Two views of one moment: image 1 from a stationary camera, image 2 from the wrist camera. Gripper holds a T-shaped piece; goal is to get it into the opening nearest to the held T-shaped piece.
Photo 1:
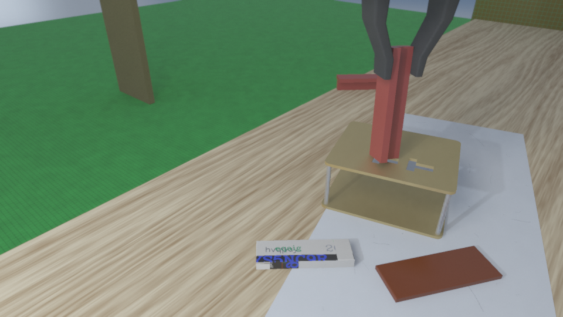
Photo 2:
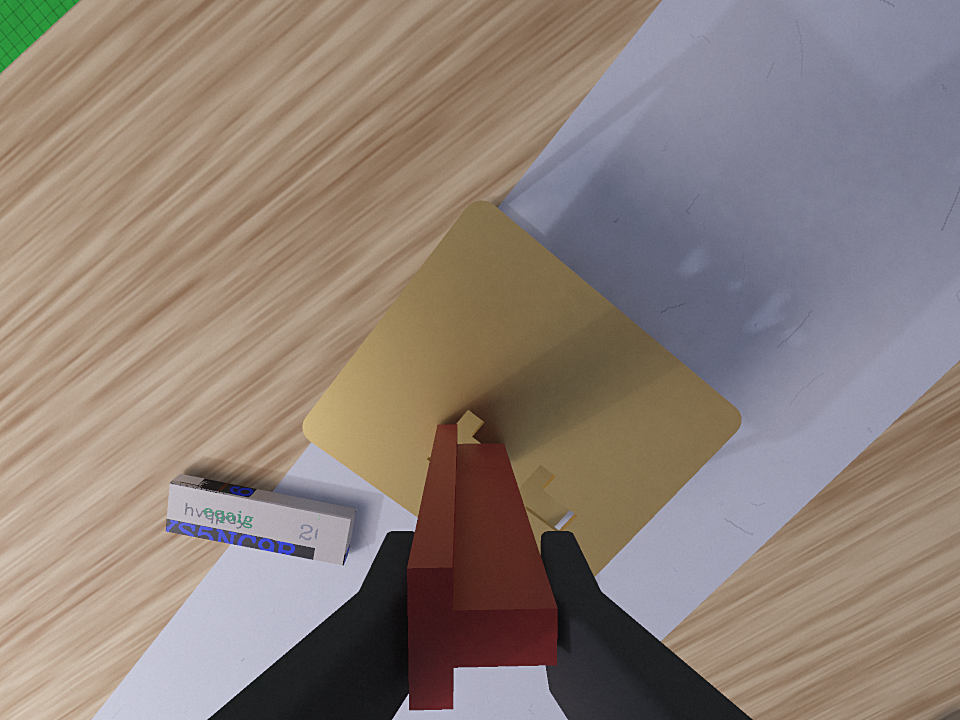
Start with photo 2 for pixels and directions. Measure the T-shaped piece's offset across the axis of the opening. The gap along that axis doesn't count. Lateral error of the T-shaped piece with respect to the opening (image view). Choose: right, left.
Left

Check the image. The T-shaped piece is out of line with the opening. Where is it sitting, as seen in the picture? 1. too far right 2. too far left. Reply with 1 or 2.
2

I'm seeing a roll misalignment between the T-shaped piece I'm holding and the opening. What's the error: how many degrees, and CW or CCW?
39° CCW

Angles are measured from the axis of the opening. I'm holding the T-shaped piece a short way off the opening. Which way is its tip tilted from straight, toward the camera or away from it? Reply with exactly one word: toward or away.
away

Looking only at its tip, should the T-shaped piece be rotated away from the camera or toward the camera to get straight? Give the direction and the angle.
Toward the camera, 9°

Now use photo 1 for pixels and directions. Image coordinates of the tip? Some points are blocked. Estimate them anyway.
(385, 157)

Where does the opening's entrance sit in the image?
(386, 158)

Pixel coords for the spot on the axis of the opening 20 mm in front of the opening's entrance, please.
(388, 142)

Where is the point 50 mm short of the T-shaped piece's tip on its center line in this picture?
(390, 112)

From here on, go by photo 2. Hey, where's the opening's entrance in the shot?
(473, 454)

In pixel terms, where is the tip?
(470, 456)

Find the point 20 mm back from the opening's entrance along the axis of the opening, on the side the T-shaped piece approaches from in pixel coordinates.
(472, 477)

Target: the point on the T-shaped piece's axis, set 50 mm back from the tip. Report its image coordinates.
(474, 502)

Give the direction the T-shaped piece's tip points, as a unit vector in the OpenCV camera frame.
[-0.03, -0.09, 1.00]

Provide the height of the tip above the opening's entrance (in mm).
1.9 mm

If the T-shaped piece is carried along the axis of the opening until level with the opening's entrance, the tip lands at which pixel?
(471, 454)

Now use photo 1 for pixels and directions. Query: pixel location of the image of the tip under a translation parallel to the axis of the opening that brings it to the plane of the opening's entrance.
(385, 159)

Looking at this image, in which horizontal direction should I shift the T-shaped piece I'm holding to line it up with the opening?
To the right.

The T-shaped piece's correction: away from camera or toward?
Away from the camera.

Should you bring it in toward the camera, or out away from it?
Out away from it
